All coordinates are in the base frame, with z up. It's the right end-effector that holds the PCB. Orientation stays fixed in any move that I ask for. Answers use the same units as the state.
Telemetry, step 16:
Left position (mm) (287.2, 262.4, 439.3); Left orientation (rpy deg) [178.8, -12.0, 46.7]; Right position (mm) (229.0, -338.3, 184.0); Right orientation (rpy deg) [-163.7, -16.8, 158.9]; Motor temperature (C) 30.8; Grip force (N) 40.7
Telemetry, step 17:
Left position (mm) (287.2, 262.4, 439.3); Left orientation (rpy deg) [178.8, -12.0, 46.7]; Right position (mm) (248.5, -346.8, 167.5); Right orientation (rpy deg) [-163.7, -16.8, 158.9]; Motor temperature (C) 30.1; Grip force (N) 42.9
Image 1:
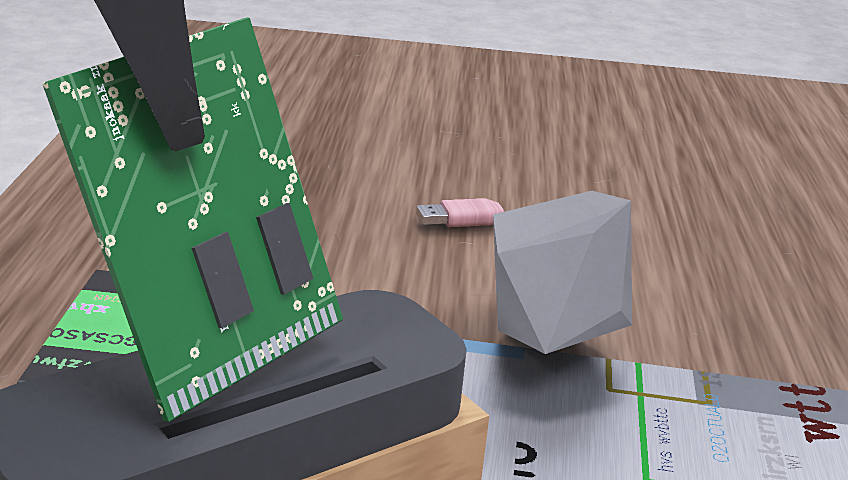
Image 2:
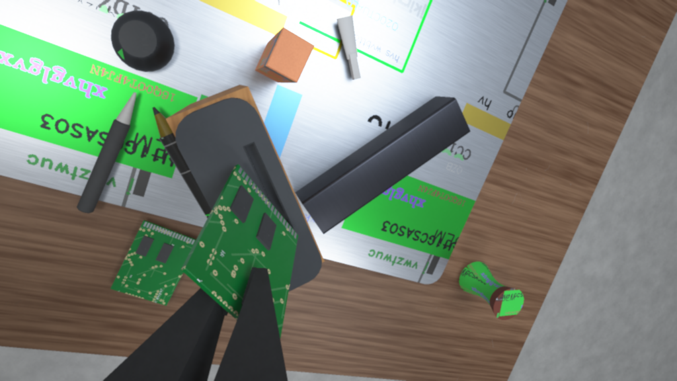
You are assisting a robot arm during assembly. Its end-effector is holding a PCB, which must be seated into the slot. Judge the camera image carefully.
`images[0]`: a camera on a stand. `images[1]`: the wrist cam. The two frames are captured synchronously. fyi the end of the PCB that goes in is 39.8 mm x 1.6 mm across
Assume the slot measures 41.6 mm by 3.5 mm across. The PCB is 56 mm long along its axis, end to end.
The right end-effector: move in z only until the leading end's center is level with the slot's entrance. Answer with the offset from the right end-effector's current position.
(0.0, 0.0, -4.9)
